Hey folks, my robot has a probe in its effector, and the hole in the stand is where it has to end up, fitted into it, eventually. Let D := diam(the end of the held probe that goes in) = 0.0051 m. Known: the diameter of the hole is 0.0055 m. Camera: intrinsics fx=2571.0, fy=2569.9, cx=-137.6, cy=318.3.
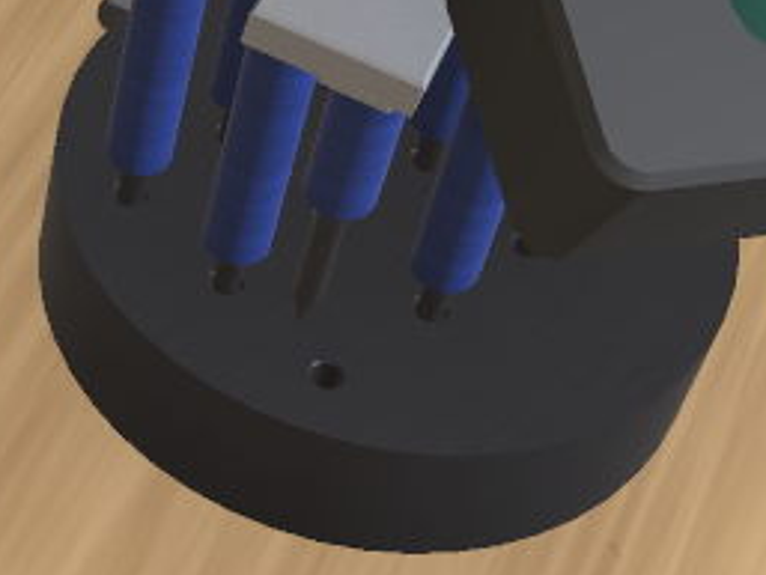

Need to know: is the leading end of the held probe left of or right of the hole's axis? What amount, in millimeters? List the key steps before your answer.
Leading end at [298, 319], hole at [326, 374]
Gap along the axis ≈ 10.5 mm
Pushed straight in, it lands at [287, 358]
Its miss has a component of 42.2 px left
Scale that way ≈ 5.85 px/mm
Offset = 42.2 / 5.85 = 7.2 mm
Answer: left, 7.2 mm
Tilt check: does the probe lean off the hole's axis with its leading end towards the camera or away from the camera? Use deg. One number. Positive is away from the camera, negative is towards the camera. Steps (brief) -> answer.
Leading end at [298, 319]
50 mm back along its center line: [361, 122]
If it were straight, that would be at [358, 117]
The difference has a component of 4.0 px towards the camera
At about 4.53 px/mm, that's 4.0 / 4.53 = 0.9 mm
Its upper end leans asin(0.9 / 50) = 1° that way, so its leading end points away from the camera
Answer: 1
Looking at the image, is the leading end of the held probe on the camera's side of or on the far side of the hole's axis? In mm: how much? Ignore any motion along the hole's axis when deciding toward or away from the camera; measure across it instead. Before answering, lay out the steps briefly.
Leading end at [298, 319], hole at [326, 374]
Gap along the axis ≈ 10.5 mm
Pushed straight in, it lands at [287, 358]
Its miss has a component of 4.5 px away from the camera
Scale that way ≈ 4.4 px/mm
Offset = 4.5 / 4.4 = 1.0 mm
Answer: far side, 1.0 mm
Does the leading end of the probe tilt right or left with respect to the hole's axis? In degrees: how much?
left, 1°
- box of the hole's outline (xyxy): [310, 362, 342, 387]
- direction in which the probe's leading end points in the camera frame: [-0.06, 0.61, 0.79]
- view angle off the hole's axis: 40°
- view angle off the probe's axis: 40°
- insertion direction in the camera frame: [-0.05, 0.63, 0.77]
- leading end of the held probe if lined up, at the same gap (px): [338, 336]
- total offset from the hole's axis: 7.3 mm
